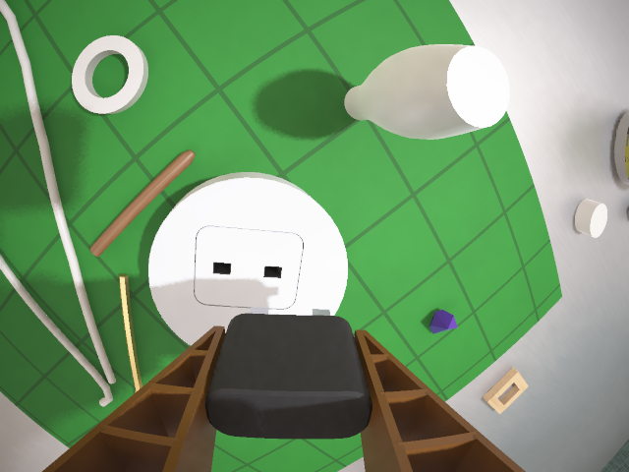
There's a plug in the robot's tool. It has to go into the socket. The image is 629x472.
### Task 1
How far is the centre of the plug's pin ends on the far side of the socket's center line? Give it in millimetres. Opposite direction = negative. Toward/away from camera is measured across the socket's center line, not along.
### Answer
7.2
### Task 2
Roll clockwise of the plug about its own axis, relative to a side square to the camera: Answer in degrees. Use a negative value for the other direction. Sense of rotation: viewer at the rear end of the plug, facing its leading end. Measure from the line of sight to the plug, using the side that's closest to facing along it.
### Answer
0
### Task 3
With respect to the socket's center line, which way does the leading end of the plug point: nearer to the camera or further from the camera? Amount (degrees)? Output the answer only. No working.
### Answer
2° further
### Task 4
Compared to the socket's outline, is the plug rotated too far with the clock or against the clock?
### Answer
against
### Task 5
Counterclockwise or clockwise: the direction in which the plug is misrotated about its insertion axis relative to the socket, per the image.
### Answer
counterclockwise
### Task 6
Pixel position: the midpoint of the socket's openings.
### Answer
x=247, y=270
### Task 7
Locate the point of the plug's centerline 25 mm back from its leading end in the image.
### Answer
x=289, y=353
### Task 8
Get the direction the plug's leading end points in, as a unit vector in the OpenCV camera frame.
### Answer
[-0.05, -0.29, 0.96]
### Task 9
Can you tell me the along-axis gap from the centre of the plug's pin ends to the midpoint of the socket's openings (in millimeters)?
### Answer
29.0
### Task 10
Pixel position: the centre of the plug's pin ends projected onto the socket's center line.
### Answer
x=250, y=302
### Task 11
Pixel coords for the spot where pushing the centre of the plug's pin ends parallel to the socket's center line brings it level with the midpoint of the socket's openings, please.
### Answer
x=280, y=279
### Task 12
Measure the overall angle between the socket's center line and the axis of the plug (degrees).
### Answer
9
